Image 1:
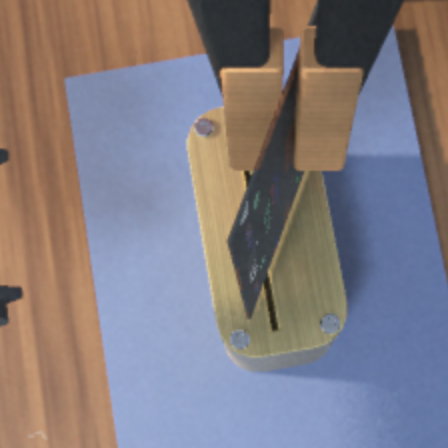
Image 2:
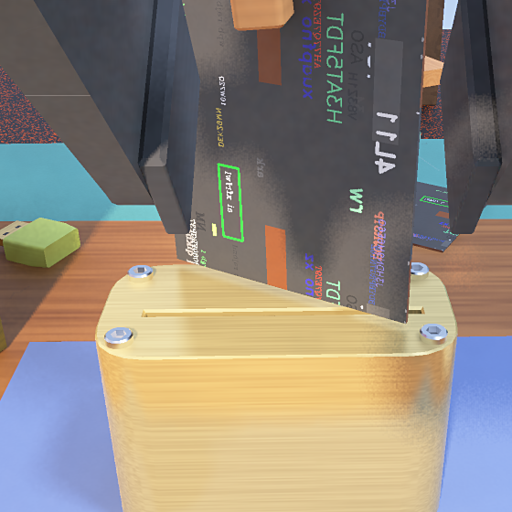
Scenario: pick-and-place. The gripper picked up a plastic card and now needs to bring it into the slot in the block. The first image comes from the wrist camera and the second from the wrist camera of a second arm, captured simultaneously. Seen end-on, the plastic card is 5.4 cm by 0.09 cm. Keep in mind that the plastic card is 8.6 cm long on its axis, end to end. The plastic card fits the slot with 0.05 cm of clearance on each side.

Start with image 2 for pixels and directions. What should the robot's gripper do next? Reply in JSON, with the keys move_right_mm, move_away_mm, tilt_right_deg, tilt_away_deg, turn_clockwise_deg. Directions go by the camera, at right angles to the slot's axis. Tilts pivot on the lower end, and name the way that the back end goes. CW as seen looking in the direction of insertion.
{"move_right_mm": -0.3, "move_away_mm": -7.0, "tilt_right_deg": 0, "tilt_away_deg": 1, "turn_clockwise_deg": -30}
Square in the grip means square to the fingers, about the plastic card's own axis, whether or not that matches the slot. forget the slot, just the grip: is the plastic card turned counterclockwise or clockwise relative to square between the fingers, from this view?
clockwise
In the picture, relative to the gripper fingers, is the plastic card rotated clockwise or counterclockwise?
It's rotated clockwise.
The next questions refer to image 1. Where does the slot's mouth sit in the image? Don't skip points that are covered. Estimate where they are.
[257, 230]
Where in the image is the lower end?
[283, 225]
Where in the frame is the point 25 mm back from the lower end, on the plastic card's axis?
[283, 198]
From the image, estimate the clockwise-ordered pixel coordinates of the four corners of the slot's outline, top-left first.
[237, 136], [244, 134], [278, 327], [271, 328]
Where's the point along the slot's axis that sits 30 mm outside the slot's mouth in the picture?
[256, 198]
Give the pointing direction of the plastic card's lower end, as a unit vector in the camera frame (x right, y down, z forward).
[0.05, 0.16, 0.99]
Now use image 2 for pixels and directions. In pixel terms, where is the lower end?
[285, 288]
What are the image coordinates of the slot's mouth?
[283, 311]
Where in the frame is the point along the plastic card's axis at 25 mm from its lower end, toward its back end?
[281, 176]
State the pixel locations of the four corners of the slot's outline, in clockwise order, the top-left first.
[148, 310], [418, 307], [419, 312], [146, 315]
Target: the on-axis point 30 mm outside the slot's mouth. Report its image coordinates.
[280, 170]
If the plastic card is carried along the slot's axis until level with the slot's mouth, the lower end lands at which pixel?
[285, 293]
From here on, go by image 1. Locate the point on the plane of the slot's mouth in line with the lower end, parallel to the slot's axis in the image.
[283, 226]
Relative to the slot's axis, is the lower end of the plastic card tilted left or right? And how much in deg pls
Right, 1°
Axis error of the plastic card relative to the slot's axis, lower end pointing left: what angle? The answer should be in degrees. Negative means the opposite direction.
-1
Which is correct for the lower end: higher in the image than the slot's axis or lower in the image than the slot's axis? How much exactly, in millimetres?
Higher, 1.0 mm
